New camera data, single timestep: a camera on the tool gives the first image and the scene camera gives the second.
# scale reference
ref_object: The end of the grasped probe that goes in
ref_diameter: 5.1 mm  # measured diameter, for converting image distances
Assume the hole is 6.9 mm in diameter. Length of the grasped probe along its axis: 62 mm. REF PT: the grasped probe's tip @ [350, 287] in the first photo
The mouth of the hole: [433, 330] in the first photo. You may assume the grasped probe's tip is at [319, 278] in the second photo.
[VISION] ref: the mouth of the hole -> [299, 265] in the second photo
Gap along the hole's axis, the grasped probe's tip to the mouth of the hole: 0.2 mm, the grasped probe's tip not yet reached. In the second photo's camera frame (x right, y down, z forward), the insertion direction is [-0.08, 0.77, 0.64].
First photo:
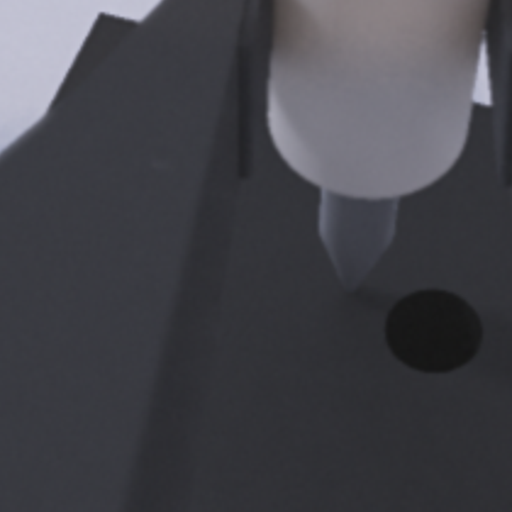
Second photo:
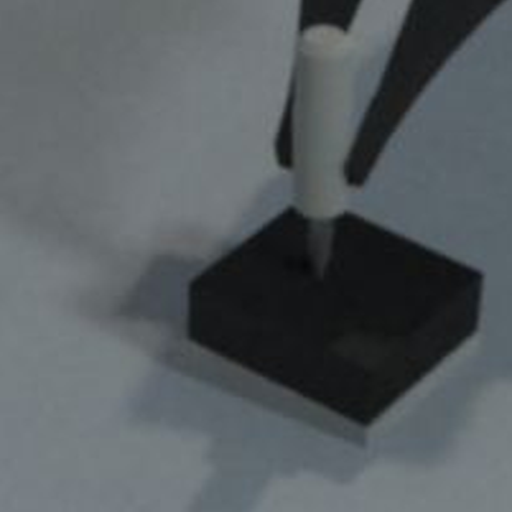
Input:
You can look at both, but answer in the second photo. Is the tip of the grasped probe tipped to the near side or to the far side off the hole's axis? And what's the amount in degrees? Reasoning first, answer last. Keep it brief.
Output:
If it were straight, the grasped probe would be seen about 53° from end-on
It's seen about 56° from end-on
Its tail end leans 56 - 53 = 3° to the far side, so its tip points to the near side
Answer: near side, 3 deg

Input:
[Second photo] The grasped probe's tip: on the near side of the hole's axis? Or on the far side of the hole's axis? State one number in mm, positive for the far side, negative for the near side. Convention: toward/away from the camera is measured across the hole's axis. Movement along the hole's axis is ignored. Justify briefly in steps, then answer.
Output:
The second photo: tip at [319, 278], hole at [299, 265]
The first photo: tip at [350, 287], hole at [433, 330]
Let g be the gap along the axis, d the offset away from the second photo's camera, and s the offset to the right in the second photo
s ≈ 4.6 mm
In the second photo it looks -2.8 mm out along the axis: 0.81 g + 0.59 d = -2.8
In the first photo it looks 2.5 mm out along the axis: 0.53 g - 0.79 d - 0.31 s = 2.5
Solving: g = 0.1 mm, d = -4.9 mm
Answer: -4.9

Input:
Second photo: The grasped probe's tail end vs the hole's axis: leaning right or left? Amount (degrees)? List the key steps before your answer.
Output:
Tip at [319, 278]
50 mm back along its center line: [323, 83]
If it were straight, that would be at [332, 89]
The difference has a component of 9.4 px left
At about 4.72 px/mm, that's 9.4 / 4.72 = 2.0 mm
Its tail end leans asin(2.0 / 50) = 2° that way, so its tip points right
Answer: left, 2 deg
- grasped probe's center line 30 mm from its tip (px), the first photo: [378, 16]
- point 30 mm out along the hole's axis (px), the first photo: [454, 52]
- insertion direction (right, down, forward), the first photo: [0.00, 0.67, 0.74]
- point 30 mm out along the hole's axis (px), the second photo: [306, 153]
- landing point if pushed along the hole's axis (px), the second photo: [319, 279]
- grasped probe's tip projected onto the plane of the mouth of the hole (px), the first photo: [350, 289]
